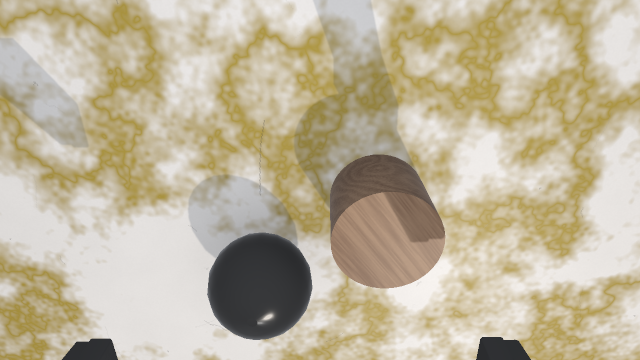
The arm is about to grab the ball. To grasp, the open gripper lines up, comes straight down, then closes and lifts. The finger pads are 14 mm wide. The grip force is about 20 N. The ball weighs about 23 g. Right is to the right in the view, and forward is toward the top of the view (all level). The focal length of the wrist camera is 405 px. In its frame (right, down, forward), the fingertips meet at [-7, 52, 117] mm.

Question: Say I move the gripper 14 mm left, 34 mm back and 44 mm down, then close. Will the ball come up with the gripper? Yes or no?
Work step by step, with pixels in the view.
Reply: Open fingertips: [149, 333] and [393, 332]
Their height above the table: 26 mm
Way in: clear.
The fingers overlap it by 10 mm from their tips.
They meet a corner or a slope.
That's too steep for friction to hold.
Answer: No

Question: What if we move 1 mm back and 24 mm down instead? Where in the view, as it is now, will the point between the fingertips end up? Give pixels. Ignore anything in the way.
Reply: [300, 303]

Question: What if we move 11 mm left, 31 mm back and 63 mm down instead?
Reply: [283, 295]

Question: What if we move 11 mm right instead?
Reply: [332, 359]

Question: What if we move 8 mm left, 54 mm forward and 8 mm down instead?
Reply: [260, 174]
